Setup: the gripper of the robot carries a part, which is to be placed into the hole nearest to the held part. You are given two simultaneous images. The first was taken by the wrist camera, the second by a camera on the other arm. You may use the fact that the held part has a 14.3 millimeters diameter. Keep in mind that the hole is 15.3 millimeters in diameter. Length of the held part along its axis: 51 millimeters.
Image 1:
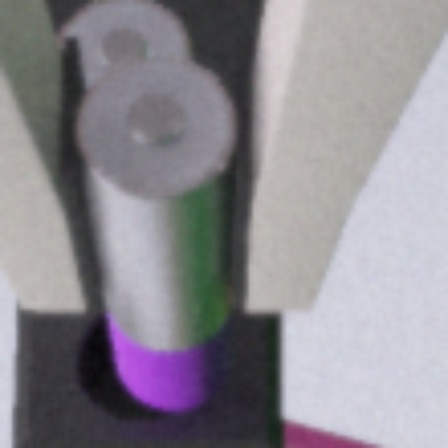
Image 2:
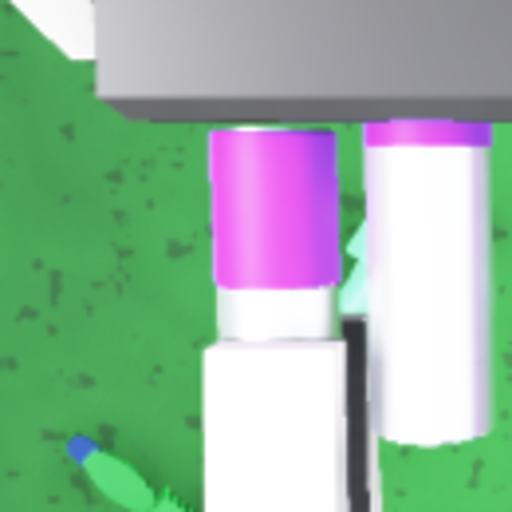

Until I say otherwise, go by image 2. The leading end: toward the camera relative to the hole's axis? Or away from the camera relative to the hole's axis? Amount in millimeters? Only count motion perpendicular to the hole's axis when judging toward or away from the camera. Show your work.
Image 2: leading end at [273, 129], hole at [262, 122]
Image 1: leading end at [174, 356], hole at [139, 360]
Let g be the gap along the axis, d the offset away from image 2's camera, and s the offset to the right in image 2
s ≈ 1.2 mm
In image 2 it looks 0.8 mm out along the axis: 1.0 g + 0.01 d = 0.8
In image 1 it looks 4.3 mm across the axis (right is positive): 0.94 d + 0.35 s = 4.3
Solving: g = 0.8 mm, d = 4.1 mm
Answer: Away, 4.1 mm
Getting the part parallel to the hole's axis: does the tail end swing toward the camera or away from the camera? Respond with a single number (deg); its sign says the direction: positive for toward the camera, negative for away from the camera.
0
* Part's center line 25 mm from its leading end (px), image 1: [166, 260]
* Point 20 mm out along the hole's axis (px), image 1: [129, 287]
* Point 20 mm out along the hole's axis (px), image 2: [269, 301]
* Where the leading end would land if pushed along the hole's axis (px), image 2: [273, 122]
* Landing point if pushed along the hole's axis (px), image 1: [174, 359]
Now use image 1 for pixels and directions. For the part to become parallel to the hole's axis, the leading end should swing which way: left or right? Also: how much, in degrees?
0°
